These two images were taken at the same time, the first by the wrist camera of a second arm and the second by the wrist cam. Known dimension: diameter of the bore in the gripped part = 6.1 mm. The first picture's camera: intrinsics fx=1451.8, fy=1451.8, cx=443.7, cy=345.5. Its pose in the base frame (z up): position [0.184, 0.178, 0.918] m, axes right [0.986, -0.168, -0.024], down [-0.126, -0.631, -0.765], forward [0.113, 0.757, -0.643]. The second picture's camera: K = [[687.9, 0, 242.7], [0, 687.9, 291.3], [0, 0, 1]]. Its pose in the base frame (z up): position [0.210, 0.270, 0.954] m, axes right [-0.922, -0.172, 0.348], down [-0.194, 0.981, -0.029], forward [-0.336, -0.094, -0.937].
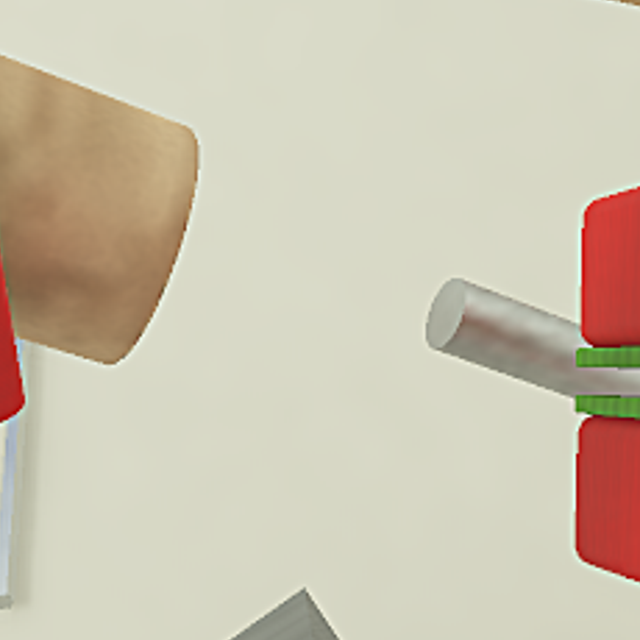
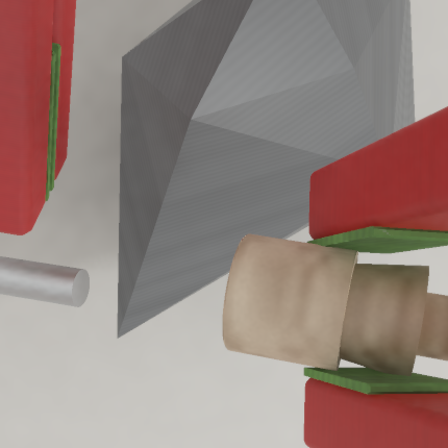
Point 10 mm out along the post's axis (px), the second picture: [143, 298]
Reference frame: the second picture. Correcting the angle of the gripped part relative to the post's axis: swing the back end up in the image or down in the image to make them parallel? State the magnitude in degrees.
Up, 1 deg
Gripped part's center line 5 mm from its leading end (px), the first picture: [79, 222]
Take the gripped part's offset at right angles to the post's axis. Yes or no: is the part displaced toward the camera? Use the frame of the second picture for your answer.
No
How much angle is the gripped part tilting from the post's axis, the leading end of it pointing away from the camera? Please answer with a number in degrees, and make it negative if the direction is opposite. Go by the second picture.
-1
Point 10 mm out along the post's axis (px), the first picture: [330, 271]
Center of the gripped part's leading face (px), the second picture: [238, 292]
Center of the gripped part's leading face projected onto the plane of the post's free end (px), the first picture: [444, 350]
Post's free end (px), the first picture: [445, 313]
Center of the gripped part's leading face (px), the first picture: [150, 246]
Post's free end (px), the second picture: [81, 288]
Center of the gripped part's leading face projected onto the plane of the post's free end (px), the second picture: [88, 268]
